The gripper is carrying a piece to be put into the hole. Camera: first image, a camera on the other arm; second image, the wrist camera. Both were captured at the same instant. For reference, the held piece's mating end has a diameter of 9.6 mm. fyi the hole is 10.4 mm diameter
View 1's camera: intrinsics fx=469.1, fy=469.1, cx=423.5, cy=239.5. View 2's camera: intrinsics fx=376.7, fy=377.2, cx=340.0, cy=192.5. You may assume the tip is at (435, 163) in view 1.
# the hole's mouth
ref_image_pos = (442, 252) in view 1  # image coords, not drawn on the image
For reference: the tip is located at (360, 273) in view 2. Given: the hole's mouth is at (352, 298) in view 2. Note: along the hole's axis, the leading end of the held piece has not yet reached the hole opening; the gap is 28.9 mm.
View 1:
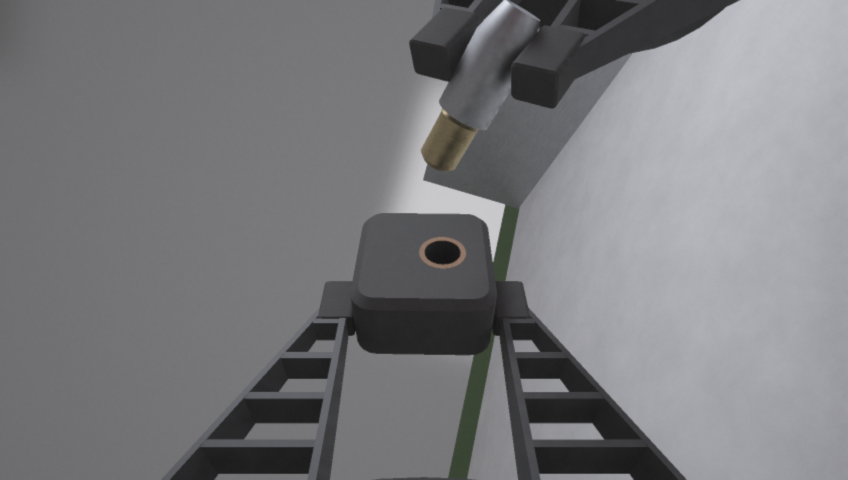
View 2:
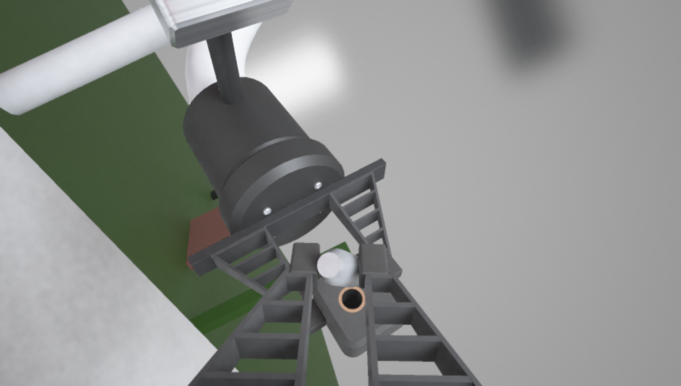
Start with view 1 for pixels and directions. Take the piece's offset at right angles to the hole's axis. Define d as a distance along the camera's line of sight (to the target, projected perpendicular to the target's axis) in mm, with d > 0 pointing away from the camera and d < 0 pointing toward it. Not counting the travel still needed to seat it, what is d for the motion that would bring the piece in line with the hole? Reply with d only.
-0.7

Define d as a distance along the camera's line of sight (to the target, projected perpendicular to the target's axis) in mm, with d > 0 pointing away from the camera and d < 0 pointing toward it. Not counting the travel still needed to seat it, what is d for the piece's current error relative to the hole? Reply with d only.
0.7

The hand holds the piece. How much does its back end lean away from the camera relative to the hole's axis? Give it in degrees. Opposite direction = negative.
+6.2

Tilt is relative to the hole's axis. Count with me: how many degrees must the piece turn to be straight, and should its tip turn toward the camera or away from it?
6.2 degrees, away from the camera.

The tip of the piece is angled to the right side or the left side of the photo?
It is angled to the left side.

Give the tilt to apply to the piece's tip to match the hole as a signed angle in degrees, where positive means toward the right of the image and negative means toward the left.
+26.4°

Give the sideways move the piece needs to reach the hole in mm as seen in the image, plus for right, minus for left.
+2.5 mm

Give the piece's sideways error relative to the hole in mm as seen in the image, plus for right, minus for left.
-2.5 mm
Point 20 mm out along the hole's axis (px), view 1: (444, 194)
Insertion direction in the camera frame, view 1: [0.00, 0.76, 0.65]
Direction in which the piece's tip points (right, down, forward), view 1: [-0.45, 0.73, 0.52]
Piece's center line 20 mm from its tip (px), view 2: (345, 269)
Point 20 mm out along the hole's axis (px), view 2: (353, 283)
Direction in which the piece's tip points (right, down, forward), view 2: [0.32, 0.27, 0.91]
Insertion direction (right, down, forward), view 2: [-0.01, 0.58, 0.81]
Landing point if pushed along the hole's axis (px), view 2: (357, 297)
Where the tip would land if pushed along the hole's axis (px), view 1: (433, 250)

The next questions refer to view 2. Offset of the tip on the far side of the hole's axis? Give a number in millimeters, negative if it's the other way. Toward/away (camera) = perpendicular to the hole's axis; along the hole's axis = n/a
+1.0

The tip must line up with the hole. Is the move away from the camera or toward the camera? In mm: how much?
1.0 mm toward

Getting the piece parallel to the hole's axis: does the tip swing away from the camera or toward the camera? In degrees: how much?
21.6 deg toward

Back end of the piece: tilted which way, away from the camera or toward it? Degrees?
Toward the camera, 21.6°
